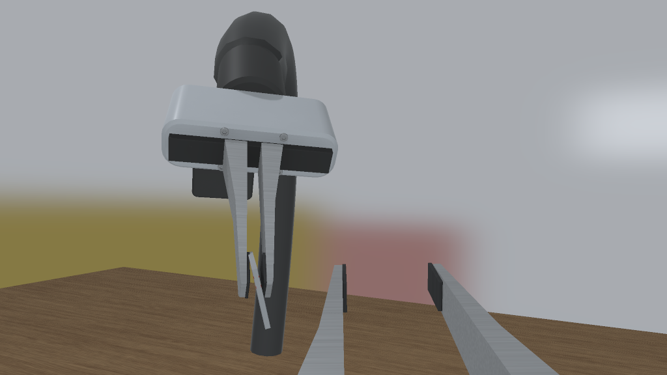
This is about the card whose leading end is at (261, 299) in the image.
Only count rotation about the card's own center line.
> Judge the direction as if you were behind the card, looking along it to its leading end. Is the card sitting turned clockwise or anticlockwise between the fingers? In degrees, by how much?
clockwise, 17 degrees
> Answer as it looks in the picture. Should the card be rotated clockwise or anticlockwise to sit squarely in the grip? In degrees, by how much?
clockwise, 17 degrees
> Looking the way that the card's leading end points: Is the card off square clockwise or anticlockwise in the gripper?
clockwise
